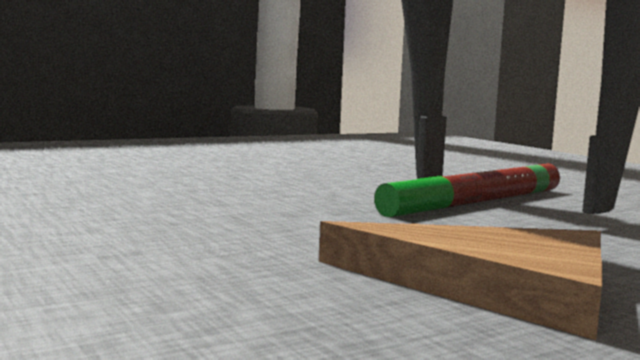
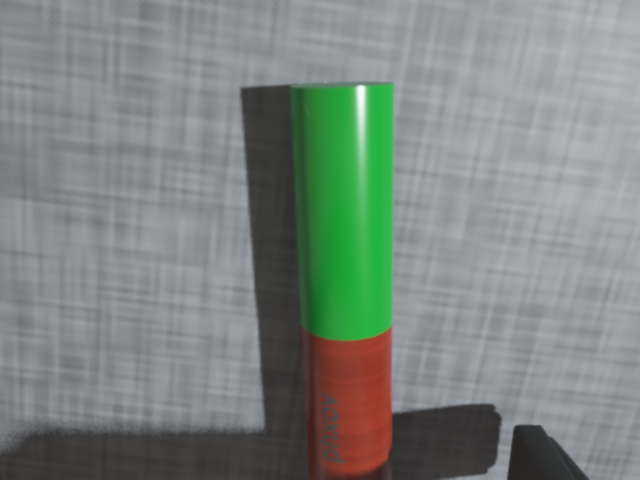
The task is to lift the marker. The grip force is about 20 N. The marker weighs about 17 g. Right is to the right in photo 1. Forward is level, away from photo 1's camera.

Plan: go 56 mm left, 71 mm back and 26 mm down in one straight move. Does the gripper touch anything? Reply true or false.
true
